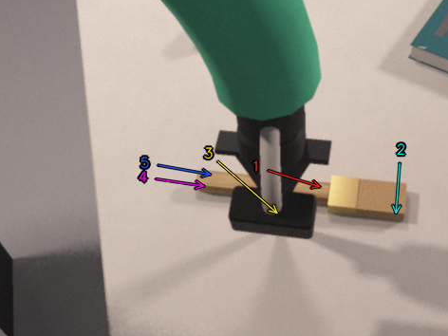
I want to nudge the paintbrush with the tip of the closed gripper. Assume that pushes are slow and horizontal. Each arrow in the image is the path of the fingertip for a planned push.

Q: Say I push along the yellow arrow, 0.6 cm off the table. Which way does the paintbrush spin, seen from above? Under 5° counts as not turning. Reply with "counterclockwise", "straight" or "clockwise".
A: counterclockwise
